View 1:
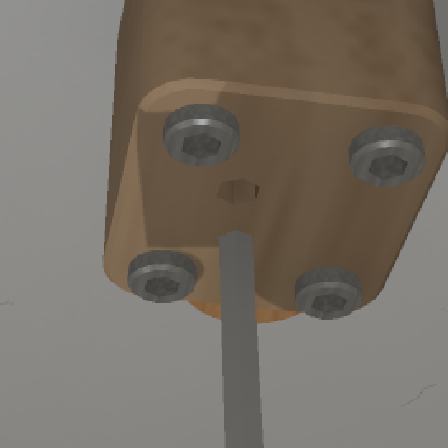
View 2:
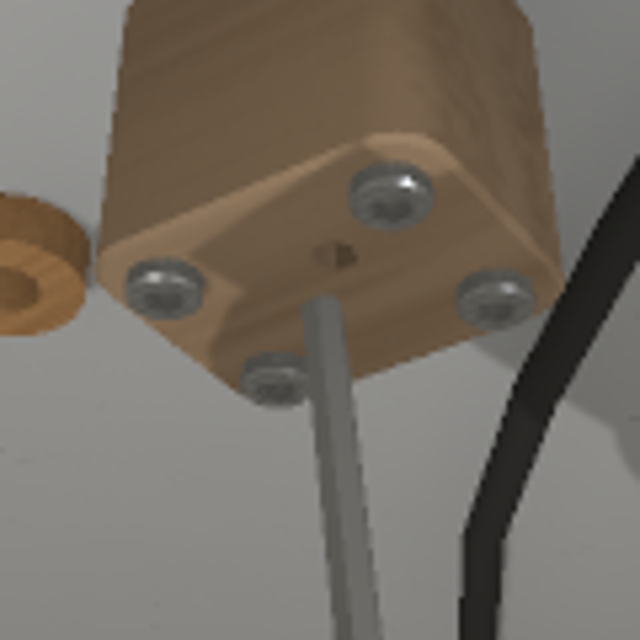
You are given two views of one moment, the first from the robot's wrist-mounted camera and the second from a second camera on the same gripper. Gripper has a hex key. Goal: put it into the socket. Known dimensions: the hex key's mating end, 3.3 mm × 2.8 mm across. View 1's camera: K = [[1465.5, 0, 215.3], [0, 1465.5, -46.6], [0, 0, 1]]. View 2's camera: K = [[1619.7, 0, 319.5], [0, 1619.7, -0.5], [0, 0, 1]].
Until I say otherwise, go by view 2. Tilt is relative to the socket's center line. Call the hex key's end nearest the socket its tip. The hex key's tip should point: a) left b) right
b

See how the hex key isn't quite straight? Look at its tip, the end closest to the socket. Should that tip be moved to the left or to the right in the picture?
Right

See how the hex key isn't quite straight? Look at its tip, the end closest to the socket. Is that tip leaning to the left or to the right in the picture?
Left

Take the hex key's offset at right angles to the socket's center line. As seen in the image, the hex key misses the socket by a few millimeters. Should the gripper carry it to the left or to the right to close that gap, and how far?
To the right, 1 mm

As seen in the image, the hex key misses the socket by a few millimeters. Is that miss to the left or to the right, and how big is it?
To the left, 1 mm

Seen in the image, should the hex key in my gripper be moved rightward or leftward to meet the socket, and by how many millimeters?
Rightward, 1 mm

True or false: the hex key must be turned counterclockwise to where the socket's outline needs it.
False

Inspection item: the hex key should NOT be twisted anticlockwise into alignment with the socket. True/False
True

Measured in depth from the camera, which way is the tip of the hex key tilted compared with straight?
Away from the camera
